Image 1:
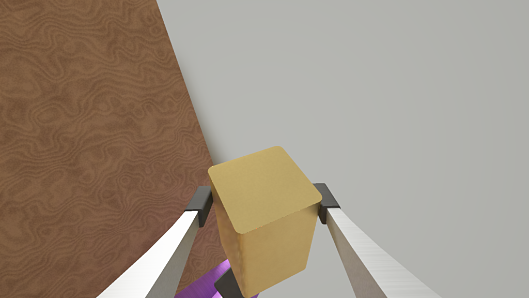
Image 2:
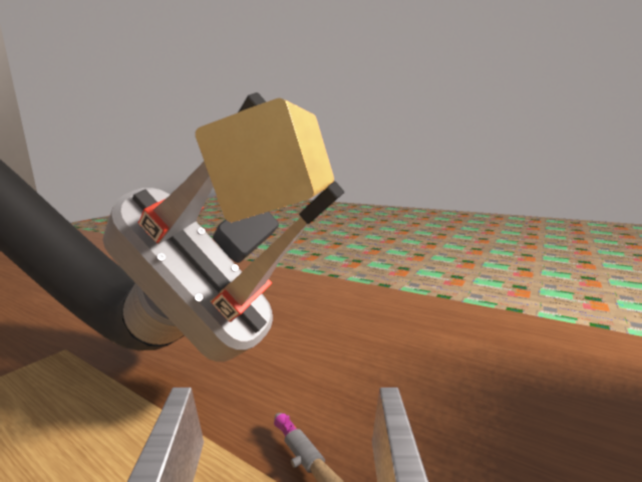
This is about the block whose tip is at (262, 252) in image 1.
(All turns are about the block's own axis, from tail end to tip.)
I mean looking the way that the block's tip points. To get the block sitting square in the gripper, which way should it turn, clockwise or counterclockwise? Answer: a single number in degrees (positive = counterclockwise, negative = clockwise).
-25
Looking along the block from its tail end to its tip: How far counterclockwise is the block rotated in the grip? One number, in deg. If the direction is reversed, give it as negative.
+25
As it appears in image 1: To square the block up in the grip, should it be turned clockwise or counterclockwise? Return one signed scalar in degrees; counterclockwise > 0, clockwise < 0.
-25
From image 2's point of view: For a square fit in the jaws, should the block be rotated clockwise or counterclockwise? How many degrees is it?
Counterclockwise, 25°
